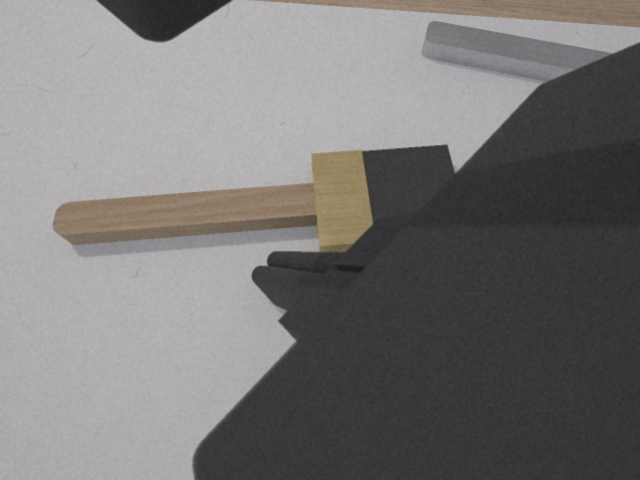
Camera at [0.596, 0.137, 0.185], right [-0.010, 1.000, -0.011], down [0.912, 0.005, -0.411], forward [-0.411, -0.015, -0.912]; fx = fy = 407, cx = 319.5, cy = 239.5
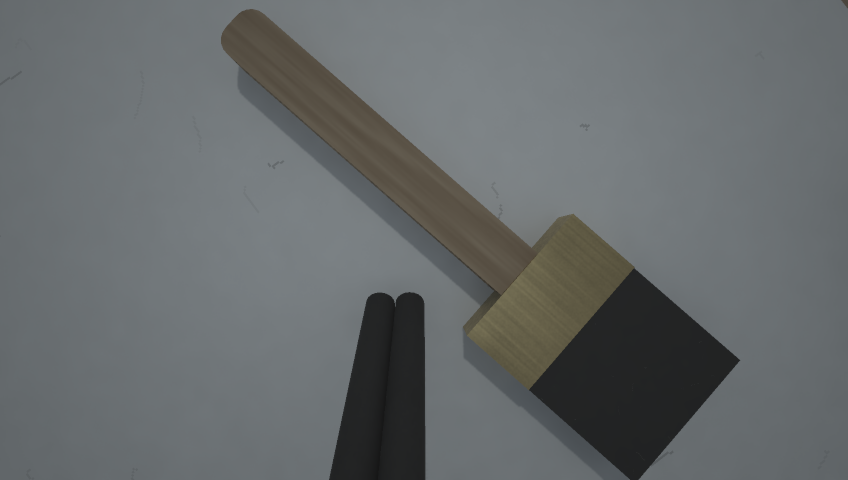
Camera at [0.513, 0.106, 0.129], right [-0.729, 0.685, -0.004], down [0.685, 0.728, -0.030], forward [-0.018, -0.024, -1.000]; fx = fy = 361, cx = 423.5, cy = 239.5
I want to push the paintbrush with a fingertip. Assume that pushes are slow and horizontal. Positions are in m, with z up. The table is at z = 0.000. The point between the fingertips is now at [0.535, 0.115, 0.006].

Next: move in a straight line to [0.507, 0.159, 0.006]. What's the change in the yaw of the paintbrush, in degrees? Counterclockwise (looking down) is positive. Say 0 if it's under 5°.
16

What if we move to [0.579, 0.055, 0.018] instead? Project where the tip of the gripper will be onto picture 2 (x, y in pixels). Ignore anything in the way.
[154, 277]

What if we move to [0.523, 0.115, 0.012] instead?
[422, 293]
